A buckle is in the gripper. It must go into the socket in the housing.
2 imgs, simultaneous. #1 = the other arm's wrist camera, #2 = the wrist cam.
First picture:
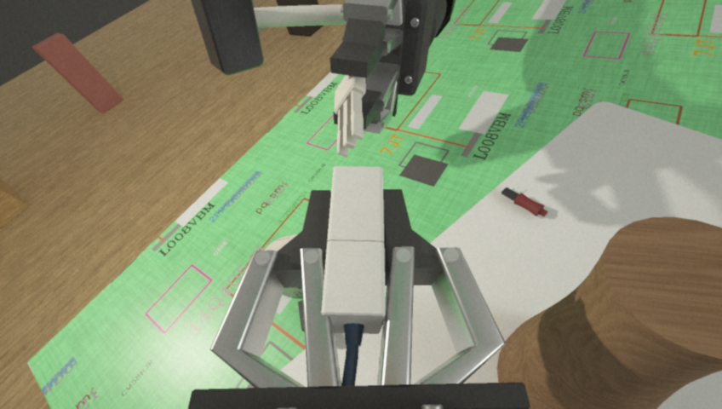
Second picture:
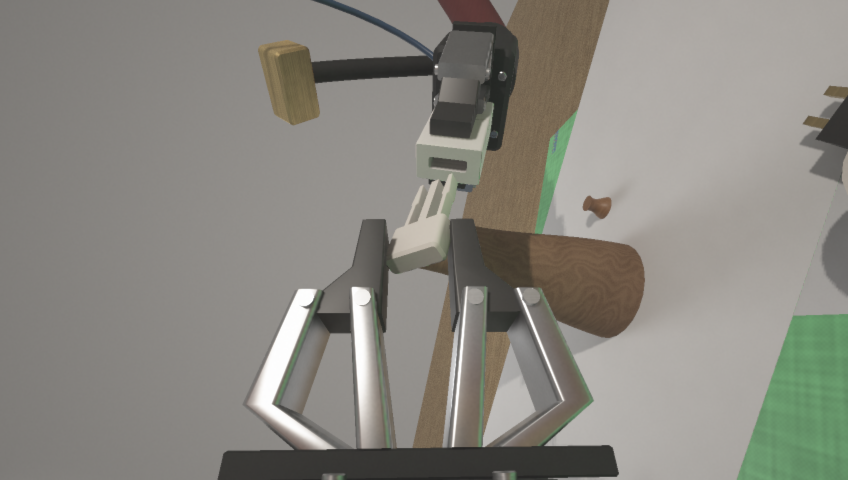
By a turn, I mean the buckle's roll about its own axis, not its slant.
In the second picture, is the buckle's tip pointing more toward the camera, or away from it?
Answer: away
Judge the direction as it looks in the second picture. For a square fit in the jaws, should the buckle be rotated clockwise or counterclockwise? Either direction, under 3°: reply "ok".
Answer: clockwise
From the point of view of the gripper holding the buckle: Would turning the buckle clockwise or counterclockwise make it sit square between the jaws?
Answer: clockwise
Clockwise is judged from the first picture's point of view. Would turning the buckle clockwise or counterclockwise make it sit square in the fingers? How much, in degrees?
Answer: counterclockwise, 30°
